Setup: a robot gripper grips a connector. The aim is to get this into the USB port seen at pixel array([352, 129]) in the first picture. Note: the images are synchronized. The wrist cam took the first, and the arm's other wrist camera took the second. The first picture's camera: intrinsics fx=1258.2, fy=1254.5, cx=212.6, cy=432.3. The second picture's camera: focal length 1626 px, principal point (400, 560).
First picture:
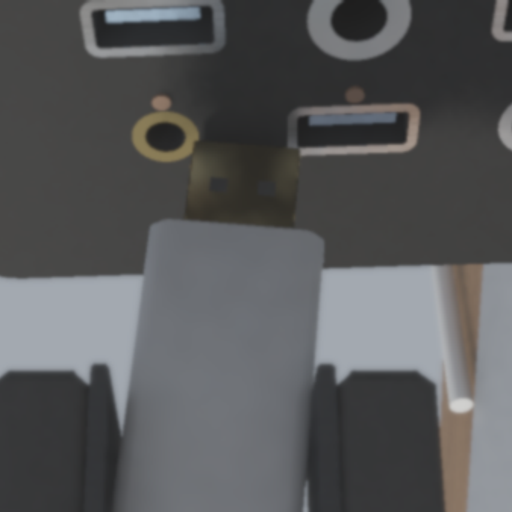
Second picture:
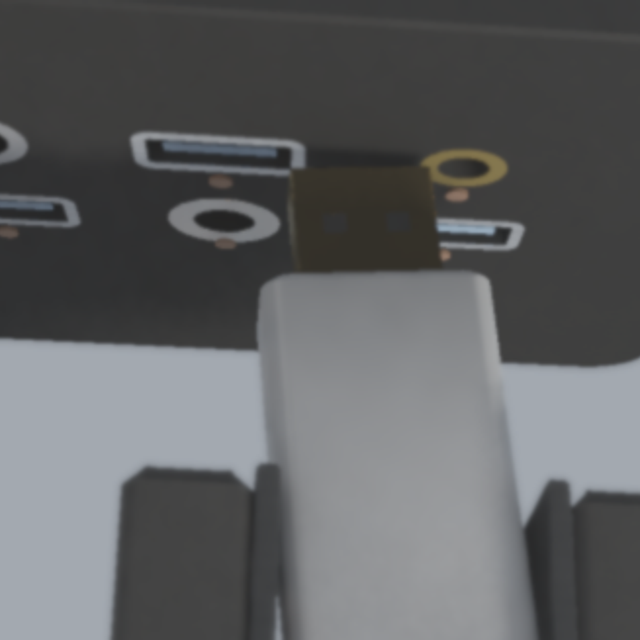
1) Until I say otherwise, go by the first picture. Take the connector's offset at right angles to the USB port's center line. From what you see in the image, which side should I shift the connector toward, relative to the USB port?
The right

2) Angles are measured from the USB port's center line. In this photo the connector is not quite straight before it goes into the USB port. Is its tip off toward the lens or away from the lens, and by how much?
Toward the lens, 11°

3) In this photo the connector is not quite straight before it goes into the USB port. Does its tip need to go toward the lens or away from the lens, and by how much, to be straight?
Away from the lens, 11°

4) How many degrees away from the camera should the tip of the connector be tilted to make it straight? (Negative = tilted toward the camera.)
11°

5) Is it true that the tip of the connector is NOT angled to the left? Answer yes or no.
yes

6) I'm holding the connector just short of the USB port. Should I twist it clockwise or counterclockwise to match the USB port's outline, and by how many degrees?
Counterclockwise, 3 degrees.

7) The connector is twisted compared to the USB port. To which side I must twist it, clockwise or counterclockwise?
Counterclockwise
